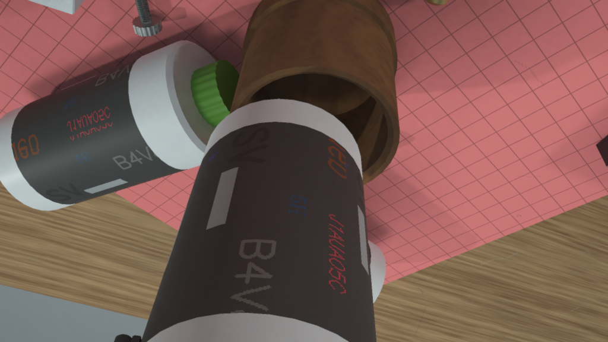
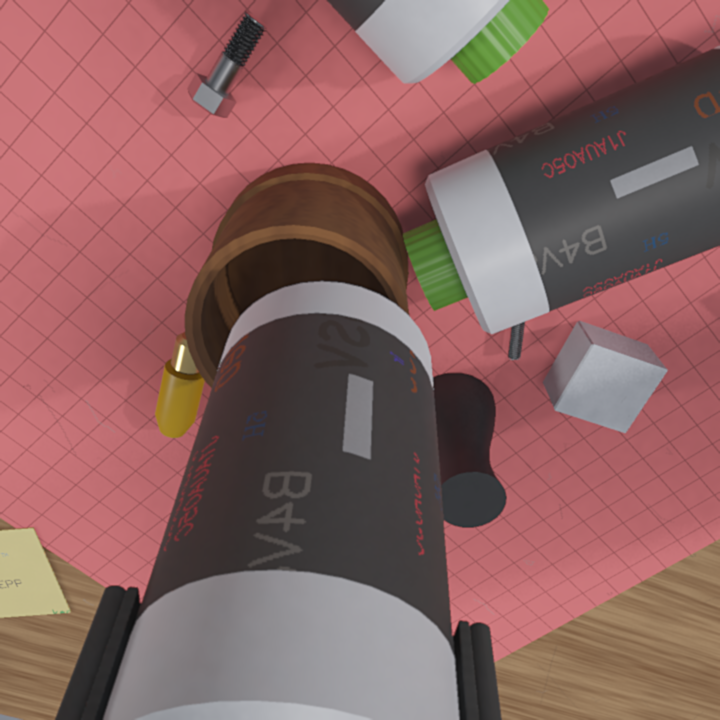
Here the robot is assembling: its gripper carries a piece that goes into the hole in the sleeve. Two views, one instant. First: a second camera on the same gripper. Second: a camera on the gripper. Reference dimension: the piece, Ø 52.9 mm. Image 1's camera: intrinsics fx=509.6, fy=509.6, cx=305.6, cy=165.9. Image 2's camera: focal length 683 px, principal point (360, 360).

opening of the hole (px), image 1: (312, 138)
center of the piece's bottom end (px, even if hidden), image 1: (283, 163)
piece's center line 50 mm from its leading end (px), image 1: (270, 277)
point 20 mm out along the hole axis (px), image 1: (309, 178)
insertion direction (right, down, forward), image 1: [0.06, -0.71, 0.70]
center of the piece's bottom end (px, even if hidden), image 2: (328, 366)
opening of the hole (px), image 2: (297, 334)
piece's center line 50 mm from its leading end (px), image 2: (310, 518)
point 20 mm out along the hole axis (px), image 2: (290, 370)
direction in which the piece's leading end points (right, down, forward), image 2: [0.04, -0.60, 0.80]
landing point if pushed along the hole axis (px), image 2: (331, 339)
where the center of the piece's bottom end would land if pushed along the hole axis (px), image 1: (287, 134)
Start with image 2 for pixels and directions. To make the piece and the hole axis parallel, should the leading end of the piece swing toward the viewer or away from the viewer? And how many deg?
away, 8°
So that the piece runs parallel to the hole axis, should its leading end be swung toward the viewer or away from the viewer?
away
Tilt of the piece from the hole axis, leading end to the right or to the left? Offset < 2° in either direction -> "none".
none
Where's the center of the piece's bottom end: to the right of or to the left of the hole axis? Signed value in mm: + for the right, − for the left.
9.3
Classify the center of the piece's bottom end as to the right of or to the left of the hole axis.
right
